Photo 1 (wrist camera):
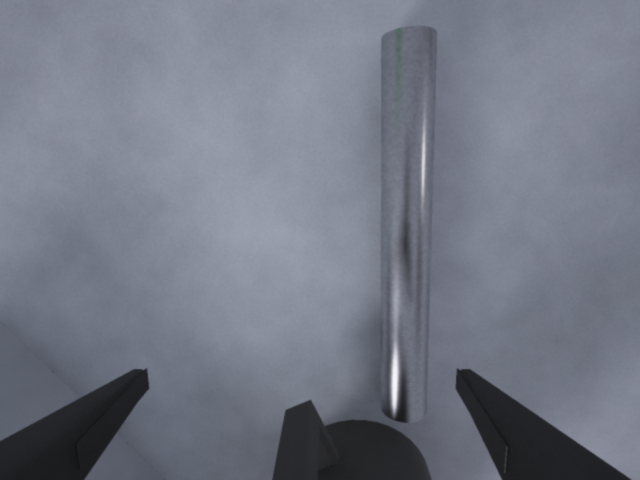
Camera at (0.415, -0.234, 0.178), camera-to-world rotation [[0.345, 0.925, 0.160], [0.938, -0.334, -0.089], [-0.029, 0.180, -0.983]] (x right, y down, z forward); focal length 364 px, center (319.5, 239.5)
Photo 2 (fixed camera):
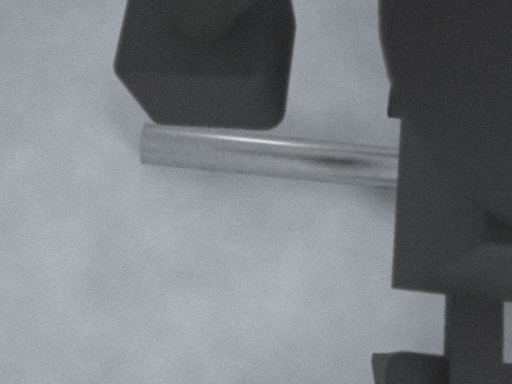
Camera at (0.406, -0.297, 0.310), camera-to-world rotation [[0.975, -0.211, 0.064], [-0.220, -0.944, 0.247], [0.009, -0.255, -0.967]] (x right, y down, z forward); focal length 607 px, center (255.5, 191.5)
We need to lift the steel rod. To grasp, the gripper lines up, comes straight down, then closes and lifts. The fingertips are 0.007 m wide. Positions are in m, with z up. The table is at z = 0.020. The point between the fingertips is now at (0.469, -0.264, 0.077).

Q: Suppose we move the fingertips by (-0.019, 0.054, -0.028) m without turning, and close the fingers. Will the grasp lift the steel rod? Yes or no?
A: No
